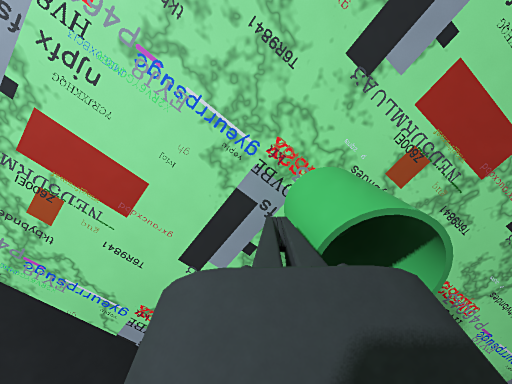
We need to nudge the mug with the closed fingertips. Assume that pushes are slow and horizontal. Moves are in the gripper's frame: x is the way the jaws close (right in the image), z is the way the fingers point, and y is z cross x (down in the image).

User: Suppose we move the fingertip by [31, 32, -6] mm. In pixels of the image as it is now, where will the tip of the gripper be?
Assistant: [319, 261]

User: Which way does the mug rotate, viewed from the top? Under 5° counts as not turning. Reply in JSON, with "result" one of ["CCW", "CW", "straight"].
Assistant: {"result": "CCW"}
